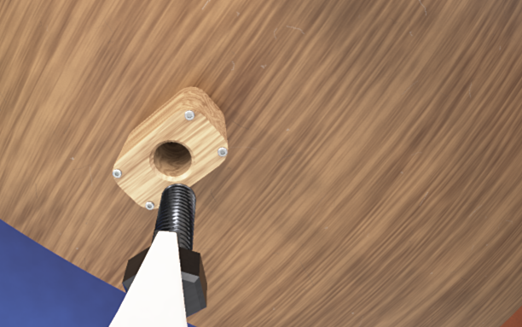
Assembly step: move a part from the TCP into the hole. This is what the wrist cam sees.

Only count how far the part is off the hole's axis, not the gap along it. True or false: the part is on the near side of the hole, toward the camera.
False
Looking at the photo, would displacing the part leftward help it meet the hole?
Yes
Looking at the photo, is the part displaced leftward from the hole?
No
